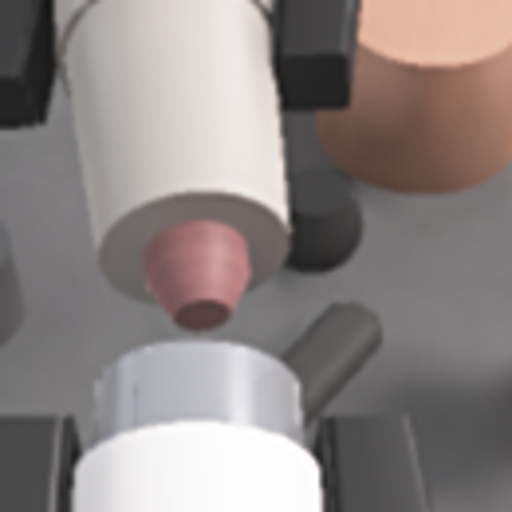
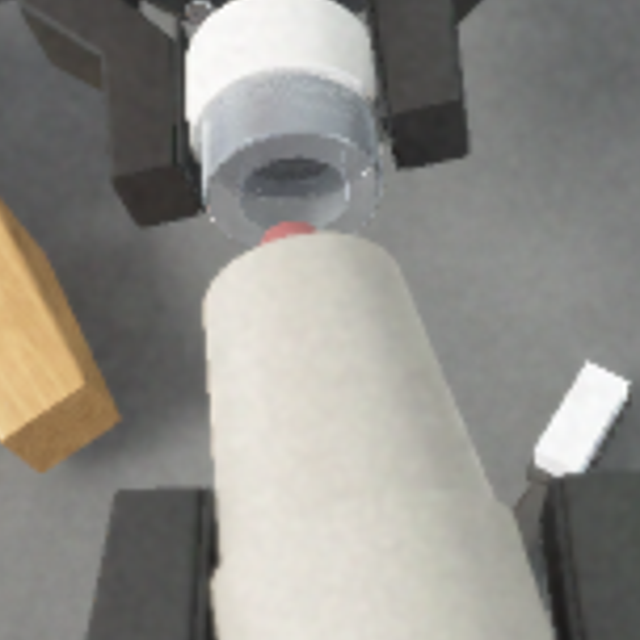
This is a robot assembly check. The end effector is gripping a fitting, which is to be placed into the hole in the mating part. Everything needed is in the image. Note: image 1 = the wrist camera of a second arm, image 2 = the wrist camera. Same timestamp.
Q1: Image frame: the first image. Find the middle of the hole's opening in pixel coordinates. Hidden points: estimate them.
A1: (196, 390)
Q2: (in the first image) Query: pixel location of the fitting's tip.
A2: (202, 316)
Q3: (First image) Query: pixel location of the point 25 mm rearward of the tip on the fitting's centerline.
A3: (181, 153)
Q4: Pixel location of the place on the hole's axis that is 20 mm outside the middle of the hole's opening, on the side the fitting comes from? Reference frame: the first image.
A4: (196, 243)
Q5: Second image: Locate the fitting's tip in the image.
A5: (290, 239)
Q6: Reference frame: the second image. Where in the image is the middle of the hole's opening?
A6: (294, 196)
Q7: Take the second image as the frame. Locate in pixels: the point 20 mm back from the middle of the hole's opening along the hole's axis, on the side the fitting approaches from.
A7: (307, 326)
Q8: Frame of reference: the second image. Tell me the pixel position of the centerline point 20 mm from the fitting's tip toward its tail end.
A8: (322, 378)
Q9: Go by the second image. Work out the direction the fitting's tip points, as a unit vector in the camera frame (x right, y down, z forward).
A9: [-0.22, -0.82, 0.52]
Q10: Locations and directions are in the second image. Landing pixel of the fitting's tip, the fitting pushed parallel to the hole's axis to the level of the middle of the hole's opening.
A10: (285, 187)
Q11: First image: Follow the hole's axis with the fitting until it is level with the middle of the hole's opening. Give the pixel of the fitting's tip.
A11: (202, 381)
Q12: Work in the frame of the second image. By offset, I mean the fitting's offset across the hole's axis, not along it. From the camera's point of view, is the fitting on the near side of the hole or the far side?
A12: The near side.
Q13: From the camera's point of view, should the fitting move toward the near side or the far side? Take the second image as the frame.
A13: Toward the far side.
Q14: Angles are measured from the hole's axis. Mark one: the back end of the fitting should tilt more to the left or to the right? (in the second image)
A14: left
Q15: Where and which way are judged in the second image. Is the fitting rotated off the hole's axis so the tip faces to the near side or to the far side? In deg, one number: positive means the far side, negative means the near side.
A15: -1
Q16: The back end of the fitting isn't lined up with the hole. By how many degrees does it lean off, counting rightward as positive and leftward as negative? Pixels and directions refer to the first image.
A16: -6°
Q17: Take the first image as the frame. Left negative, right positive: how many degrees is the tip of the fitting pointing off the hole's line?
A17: 6°
